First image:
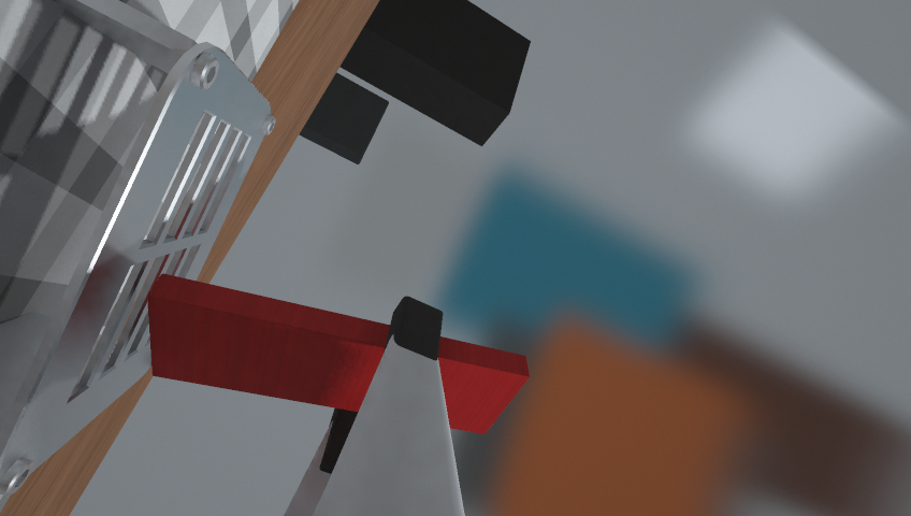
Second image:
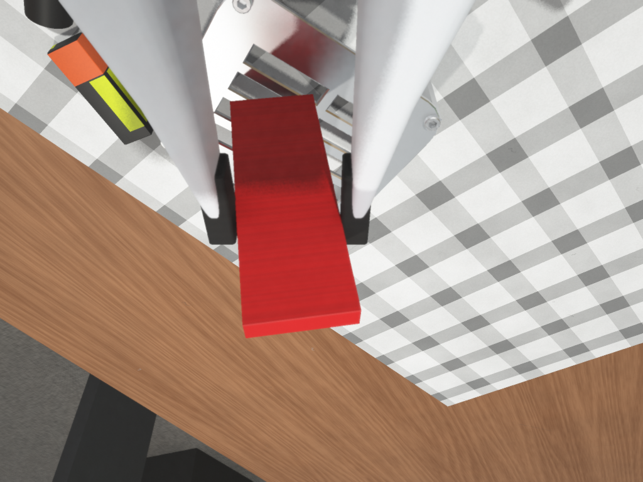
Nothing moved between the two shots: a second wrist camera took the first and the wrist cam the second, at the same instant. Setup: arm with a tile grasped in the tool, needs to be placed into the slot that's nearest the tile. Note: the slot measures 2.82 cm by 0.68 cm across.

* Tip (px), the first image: (156, 327)
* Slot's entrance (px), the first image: (135, 315)
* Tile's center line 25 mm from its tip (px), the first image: (274, 350)
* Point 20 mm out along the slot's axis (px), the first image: (225, 348)
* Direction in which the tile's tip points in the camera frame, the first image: [-0.94, -0.26, -0.24]
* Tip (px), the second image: (272, 105)
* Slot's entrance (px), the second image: (270, 101)
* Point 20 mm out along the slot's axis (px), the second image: (265, 134)
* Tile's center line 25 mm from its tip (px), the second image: (279, 155)
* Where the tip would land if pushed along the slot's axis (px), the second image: (273, 96)
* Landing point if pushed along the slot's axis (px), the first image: (130, 317)
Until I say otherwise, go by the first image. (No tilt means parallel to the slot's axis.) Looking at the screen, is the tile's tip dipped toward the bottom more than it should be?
Yes
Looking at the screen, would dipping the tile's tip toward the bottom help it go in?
No
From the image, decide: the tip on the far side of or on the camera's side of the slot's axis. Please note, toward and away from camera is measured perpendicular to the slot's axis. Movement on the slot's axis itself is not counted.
Camera's side
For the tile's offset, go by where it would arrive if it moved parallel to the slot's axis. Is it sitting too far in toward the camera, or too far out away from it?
Too far in toward the camera
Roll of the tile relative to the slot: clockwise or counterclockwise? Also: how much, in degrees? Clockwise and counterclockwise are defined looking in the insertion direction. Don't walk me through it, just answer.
33° counterclockwise
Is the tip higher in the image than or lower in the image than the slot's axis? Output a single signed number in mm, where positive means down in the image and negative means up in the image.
+0.9
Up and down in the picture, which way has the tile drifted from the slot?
Down
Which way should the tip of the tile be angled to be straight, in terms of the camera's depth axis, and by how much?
Toward the camera, 4°
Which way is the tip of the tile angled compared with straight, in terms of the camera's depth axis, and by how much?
Away from the camera, 4°
